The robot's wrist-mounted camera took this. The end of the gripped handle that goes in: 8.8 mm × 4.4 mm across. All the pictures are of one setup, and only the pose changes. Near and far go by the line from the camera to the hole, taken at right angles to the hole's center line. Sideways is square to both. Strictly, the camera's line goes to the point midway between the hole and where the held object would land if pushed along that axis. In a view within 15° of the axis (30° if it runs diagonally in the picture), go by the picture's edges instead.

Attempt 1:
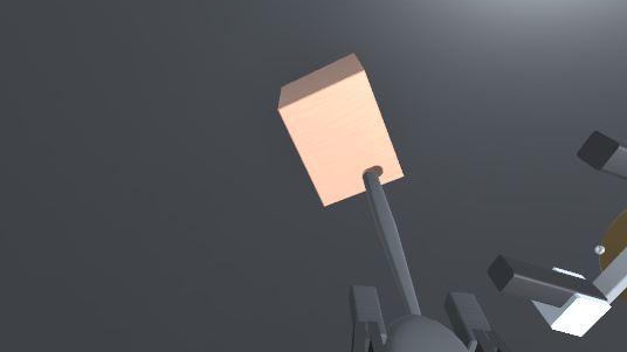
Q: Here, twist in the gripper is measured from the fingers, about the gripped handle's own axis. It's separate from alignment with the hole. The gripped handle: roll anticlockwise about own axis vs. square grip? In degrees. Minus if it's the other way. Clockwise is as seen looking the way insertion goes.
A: 0

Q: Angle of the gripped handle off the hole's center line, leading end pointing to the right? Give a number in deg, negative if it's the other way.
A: 0

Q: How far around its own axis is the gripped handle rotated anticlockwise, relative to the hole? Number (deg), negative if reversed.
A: -28

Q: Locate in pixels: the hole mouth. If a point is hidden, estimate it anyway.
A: [372, 173]

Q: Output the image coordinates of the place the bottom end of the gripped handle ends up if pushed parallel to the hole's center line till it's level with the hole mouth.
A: [369, 173]

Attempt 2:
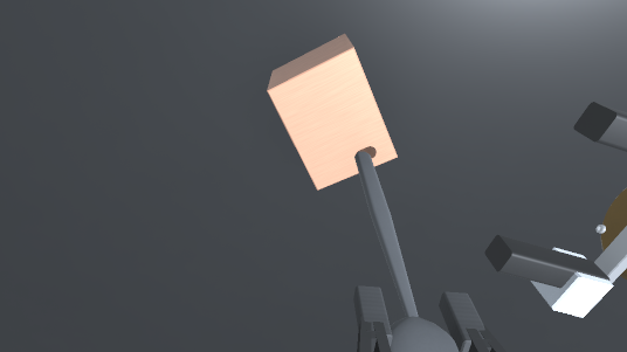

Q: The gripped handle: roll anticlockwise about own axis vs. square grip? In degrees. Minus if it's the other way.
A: 0

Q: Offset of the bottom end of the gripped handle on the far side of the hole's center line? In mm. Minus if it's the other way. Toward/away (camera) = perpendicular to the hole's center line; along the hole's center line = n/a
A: -2

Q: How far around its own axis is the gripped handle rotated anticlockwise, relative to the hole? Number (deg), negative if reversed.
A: -29

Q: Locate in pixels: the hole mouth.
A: [365, 154]

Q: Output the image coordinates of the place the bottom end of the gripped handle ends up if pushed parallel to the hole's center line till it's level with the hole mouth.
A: [361, 153]

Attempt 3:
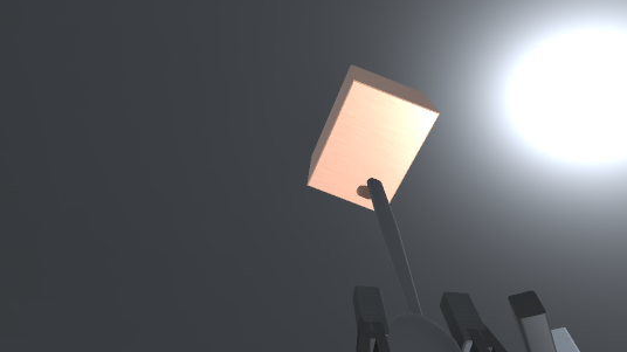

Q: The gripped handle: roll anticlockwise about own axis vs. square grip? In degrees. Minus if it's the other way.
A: -13

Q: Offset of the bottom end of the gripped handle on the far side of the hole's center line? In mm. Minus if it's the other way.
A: -7

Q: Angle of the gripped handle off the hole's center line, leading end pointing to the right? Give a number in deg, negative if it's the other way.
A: -3

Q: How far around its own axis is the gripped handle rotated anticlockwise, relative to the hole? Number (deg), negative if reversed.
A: 5

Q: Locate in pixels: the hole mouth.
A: [366, 192]

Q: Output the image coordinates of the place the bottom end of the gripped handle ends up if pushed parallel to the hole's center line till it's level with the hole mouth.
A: [373, 180]

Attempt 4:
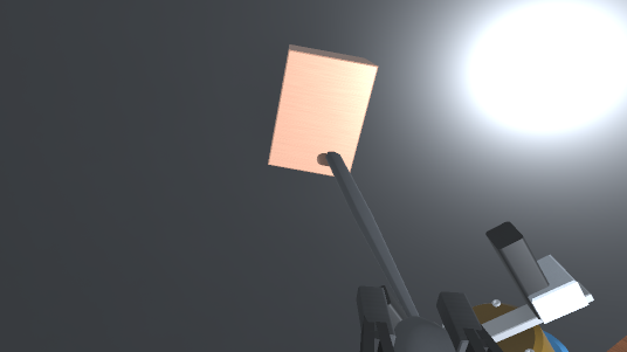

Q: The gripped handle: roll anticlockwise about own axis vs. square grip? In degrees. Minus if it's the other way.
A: -8

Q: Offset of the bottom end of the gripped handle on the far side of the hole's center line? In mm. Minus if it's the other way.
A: -7

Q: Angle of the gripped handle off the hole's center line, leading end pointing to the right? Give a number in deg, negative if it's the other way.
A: -6

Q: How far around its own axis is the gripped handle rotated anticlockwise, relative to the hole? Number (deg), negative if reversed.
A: 1

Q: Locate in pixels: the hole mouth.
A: [326, 159]

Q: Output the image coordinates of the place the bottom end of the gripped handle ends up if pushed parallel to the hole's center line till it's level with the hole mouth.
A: [329, 147]

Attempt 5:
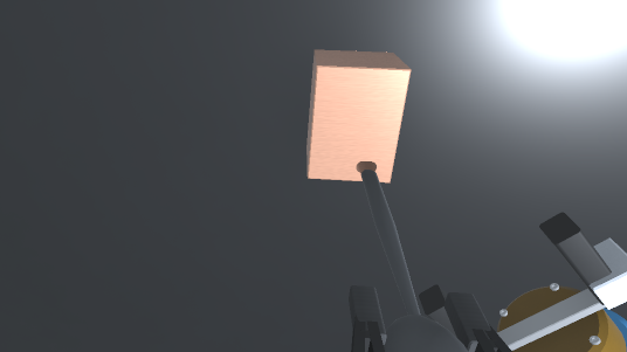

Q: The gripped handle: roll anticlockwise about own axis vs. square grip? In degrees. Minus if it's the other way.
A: 0

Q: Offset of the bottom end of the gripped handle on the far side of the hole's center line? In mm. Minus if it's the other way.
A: 0

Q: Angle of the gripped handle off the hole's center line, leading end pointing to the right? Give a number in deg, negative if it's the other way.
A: 0

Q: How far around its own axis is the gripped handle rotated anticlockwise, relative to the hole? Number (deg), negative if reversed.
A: 0

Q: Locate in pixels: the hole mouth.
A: [366, 167]

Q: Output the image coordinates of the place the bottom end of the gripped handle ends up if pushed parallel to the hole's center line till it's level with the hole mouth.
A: [366, 167]

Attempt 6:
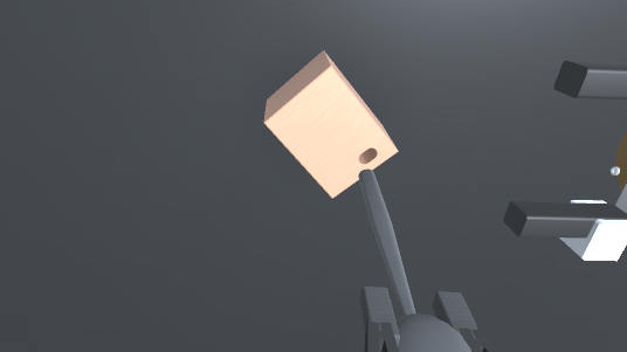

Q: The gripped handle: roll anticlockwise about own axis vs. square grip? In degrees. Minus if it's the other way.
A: 23

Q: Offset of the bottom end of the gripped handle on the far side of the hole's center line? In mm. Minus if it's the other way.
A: 1

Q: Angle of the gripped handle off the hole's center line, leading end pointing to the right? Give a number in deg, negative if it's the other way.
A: 2

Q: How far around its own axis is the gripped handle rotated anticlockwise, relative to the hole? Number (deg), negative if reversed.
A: -21

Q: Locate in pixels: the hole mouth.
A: [367, 156]

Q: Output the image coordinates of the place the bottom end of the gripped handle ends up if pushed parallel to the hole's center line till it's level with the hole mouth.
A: [361, 161]

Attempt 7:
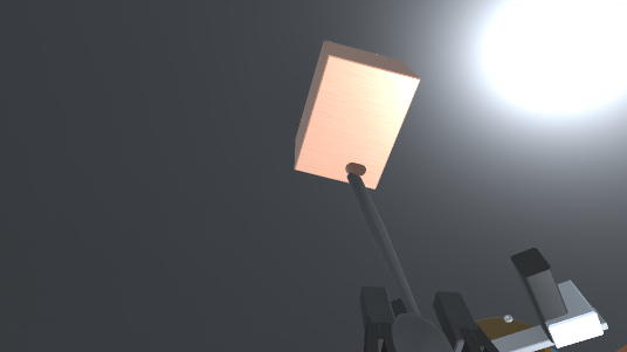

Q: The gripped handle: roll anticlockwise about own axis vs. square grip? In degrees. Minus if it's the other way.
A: -22

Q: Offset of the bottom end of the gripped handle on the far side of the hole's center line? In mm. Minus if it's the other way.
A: 3

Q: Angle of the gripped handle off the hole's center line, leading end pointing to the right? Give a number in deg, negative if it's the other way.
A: -4

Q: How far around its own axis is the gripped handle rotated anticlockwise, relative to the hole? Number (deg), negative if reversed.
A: -10

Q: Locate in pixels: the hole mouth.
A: [355, 169]

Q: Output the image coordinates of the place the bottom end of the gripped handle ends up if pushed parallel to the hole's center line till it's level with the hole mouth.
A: [352, 175]
